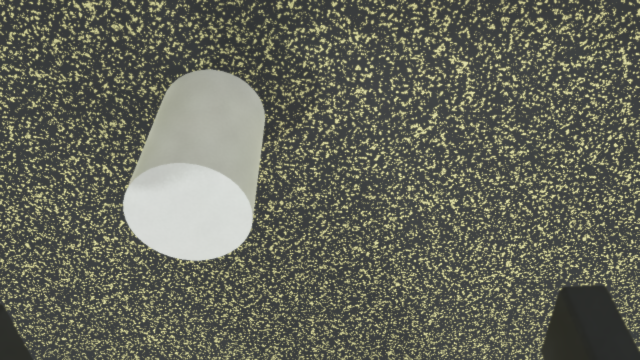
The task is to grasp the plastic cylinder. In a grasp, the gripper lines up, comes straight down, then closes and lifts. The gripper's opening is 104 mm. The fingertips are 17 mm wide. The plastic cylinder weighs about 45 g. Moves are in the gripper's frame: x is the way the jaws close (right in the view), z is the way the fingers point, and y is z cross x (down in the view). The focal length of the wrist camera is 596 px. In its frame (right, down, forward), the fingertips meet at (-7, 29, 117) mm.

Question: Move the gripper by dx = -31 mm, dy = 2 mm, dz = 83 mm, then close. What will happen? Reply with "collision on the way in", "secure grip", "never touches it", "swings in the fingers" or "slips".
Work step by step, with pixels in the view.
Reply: Open fingertips: (29, 126) and (363, 114)
Their height above the table: 18 mm
Way in: clear.
The fingers overlap it by 34 mm from their tips.
Width at the pads: 34 mm
Once gripped, the pads press on it head-on.
Weight: about 45 g
Center of mass: (202, 159), 11 mm horizontally from the middle of where it's gripped
The pads can hold that.
Answer: secure grip

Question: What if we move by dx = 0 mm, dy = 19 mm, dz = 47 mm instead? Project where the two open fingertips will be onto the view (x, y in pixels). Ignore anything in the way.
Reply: (110, 243) and (482, 231)

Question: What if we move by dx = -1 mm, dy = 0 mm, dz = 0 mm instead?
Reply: (18, 336) and (544, 320)

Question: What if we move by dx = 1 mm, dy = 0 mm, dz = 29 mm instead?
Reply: (75, 236) and (516, 222)

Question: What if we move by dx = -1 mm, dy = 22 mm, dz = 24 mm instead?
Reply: (84, 315) and (497, 303)

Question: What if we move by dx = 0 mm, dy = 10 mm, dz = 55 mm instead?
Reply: (110, 200) and (480, 188)
